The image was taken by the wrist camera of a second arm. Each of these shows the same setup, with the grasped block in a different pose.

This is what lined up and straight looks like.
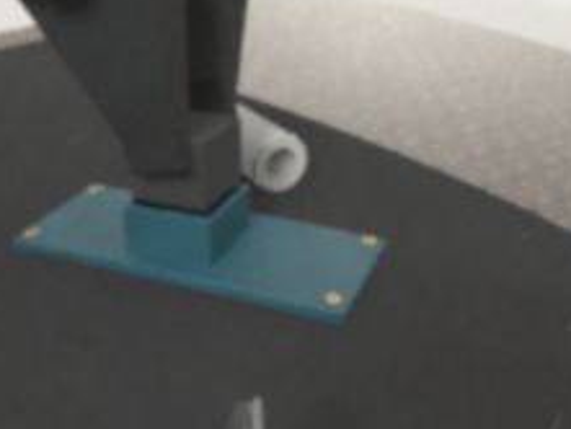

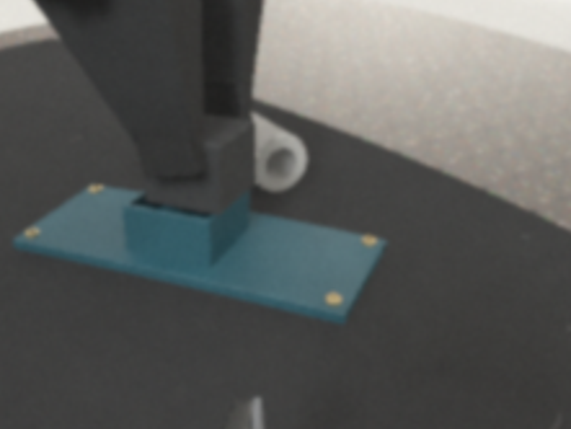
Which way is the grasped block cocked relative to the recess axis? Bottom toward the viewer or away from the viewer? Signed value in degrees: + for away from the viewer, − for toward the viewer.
0
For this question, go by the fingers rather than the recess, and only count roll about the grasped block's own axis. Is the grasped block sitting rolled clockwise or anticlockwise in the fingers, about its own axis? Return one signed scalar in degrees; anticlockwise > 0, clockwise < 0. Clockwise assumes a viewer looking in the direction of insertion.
0
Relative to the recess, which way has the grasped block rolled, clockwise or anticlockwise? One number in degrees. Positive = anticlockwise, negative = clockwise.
-1
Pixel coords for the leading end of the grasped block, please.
(201, 193)
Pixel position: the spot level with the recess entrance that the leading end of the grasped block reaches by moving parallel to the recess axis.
(201, 194)
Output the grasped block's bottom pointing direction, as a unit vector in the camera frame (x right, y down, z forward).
[-0.02, 0.76, 0.64]

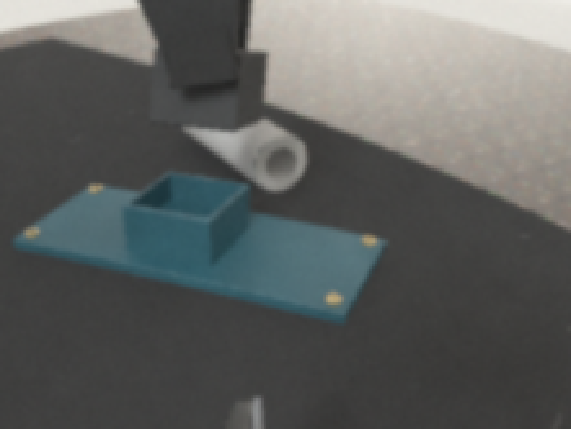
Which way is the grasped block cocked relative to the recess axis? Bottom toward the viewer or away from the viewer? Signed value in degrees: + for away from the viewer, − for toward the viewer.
-9
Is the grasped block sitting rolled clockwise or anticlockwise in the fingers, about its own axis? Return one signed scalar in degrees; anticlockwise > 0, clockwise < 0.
-14
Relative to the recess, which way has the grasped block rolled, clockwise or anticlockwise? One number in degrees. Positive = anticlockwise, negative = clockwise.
4
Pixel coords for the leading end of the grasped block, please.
(208, 122)
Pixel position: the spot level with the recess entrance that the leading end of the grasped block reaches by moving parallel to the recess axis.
(208, 198)
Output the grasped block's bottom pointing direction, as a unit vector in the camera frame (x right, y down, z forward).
[-0.08, 0.86, 0.51]

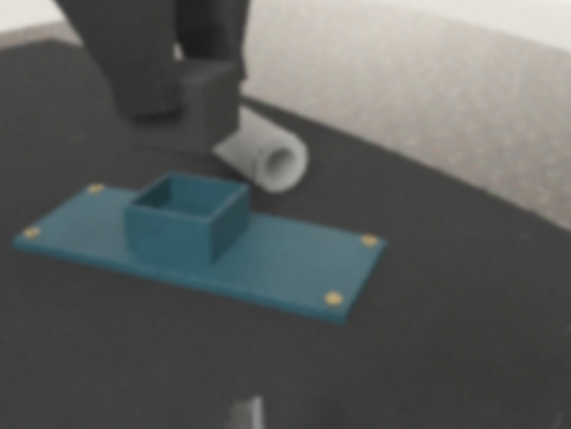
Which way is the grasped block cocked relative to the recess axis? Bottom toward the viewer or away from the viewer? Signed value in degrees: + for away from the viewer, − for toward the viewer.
0
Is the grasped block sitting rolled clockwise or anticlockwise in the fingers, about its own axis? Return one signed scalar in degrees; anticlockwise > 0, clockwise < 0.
8
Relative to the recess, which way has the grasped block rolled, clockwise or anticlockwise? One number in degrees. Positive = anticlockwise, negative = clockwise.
0
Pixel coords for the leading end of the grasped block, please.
(185, 138)
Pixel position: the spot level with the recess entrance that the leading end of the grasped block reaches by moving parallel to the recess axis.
(186, 194)
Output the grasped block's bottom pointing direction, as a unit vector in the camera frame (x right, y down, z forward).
[-0.02, 0.76, 0.64]

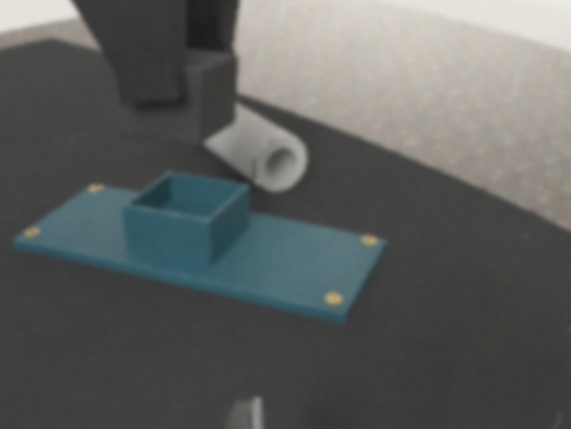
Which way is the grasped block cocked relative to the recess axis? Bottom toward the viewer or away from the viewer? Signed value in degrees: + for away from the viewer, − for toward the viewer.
-1
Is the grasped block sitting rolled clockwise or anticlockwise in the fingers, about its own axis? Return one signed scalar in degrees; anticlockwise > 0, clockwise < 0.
0
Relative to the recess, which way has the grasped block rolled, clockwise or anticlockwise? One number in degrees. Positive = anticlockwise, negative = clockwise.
1
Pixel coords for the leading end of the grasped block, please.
(179, 129)
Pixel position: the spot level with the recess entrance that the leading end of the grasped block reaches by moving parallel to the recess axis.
(181, 197)
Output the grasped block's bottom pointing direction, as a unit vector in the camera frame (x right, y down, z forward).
[-0.06, 0.77, 0.63]

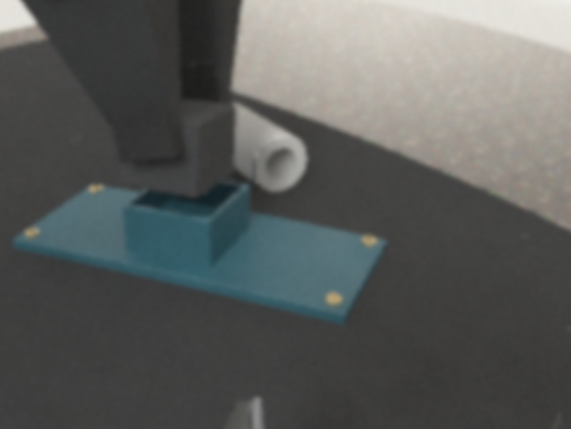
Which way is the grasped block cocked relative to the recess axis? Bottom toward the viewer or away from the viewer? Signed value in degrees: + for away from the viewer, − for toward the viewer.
-3
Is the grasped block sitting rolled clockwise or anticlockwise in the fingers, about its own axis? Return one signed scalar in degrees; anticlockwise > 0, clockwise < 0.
0
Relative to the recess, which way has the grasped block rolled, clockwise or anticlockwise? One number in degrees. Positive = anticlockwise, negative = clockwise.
0
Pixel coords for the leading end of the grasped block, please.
(178, 179)
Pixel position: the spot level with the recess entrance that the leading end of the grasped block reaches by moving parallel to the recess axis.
(178, 201)
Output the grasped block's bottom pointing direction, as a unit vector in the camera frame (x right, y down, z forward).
[-0.05, 0.80, 0.59]

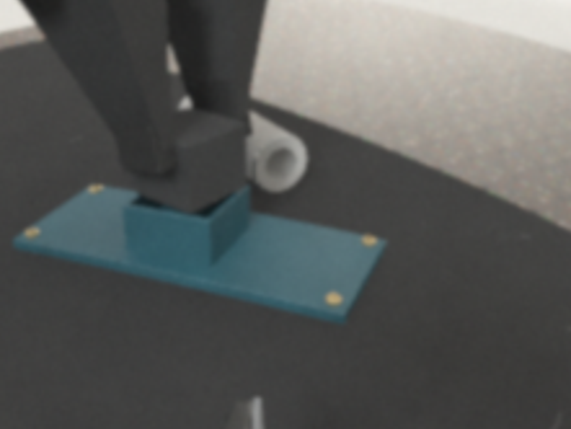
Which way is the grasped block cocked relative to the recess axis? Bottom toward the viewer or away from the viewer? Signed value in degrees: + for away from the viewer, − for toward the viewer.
2
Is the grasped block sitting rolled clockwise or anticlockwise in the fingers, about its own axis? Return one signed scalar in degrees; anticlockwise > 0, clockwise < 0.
0
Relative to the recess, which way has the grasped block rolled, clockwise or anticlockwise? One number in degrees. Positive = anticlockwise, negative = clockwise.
-17
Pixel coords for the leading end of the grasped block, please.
(189, 189)
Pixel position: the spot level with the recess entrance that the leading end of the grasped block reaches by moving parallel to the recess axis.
(189, 191)
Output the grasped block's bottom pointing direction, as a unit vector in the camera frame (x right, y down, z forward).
[0.00, 0.74, 0.67]

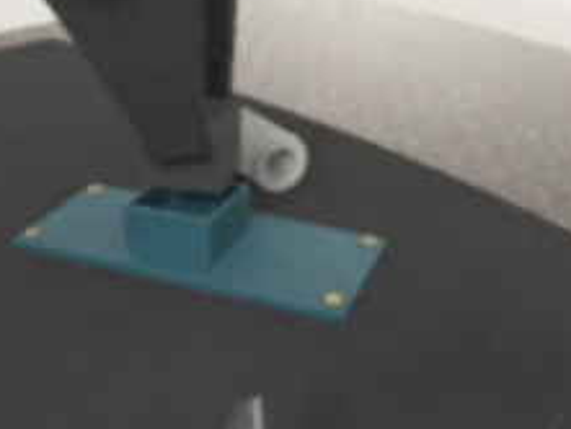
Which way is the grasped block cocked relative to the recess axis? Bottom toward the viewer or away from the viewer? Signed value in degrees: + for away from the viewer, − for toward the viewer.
0
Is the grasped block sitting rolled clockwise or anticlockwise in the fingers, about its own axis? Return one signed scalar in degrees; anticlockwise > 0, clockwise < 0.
0
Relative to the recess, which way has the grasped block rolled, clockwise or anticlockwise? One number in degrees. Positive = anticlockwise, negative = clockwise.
11
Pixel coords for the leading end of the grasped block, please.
(192, 175)
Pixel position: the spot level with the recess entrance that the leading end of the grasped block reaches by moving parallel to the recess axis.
(193, 190)
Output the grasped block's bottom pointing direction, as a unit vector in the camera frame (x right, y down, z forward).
[-0.02, 0.76, 0.64]
